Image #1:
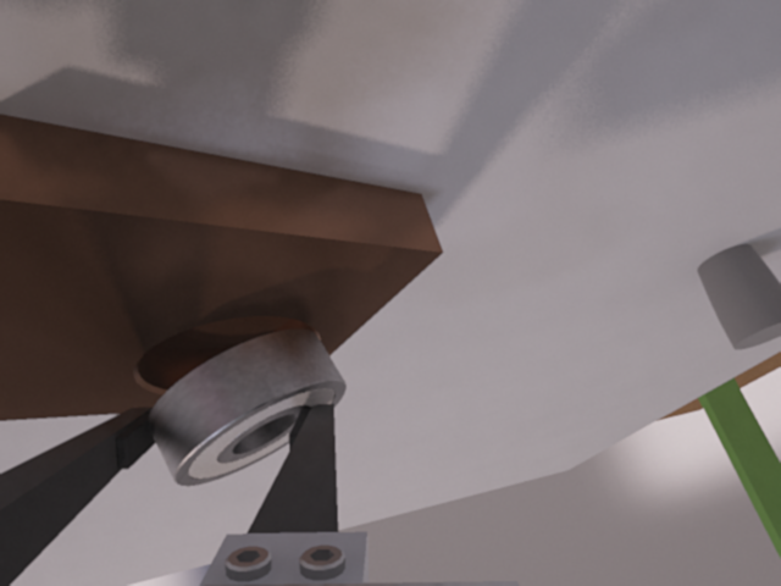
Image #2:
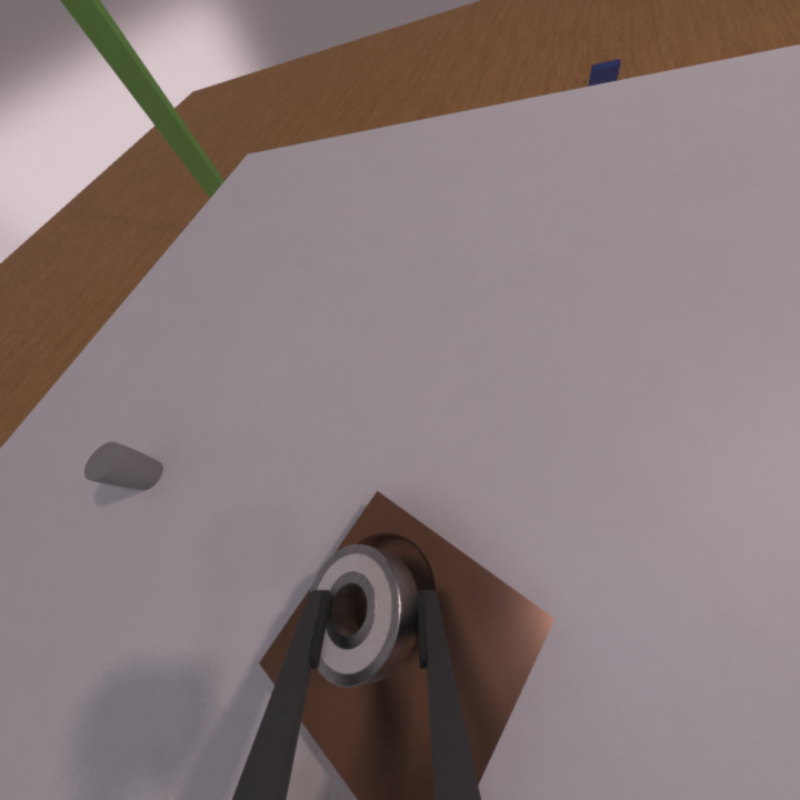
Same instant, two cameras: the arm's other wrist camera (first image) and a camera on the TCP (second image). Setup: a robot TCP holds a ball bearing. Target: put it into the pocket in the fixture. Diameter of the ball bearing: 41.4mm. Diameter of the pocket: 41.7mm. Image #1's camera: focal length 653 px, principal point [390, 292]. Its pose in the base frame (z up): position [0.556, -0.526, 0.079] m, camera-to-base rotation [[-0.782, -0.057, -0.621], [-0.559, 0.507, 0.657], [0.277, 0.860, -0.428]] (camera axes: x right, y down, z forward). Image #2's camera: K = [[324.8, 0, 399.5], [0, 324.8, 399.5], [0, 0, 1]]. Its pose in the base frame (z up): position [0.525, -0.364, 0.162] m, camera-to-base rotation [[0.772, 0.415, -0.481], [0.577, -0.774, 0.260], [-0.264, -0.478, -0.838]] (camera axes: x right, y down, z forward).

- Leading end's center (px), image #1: [237, 383]
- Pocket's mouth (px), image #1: [231, 360]
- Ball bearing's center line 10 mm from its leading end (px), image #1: [258, 421]
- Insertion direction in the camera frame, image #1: [-0.28, -0.86, 0.43]
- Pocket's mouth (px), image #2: [382, 590]
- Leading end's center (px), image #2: [371, 609]
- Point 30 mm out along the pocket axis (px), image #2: [354, 591]
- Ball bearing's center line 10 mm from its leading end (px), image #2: [354, 608]
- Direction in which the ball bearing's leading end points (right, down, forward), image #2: [0.51, 0.48, 0.71]
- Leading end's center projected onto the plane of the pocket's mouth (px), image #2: [378, 608]
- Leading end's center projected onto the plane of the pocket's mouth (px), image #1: [231, 349]
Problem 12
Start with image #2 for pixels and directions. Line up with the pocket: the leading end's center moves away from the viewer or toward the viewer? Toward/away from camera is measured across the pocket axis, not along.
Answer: Toward
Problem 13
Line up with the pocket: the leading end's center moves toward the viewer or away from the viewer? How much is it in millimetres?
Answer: Toward, 2.2 mm
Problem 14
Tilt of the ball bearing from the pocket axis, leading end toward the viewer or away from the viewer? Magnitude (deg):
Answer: Toward, 15 degrees
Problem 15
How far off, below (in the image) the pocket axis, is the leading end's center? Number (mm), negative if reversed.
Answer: +6.0
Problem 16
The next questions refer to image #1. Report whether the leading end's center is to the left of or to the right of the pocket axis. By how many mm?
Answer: Right, 0.5 mm
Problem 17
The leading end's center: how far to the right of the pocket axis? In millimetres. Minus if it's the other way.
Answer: +0.5
